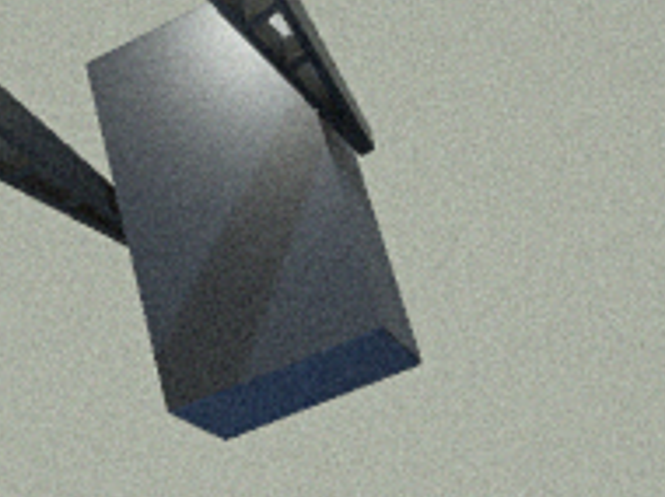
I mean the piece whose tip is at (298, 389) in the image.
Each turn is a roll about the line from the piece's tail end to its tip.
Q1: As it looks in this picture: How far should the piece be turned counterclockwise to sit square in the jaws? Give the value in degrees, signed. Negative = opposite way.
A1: 10.5

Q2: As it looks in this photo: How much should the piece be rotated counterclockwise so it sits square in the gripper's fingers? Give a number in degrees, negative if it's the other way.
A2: 10.5

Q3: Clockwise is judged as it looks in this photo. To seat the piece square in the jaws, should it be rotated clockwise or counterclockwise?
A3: Counterclockwise

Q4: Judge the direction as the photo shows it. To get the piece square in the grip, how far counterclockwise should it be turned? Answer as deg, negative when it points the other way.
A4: 10.5
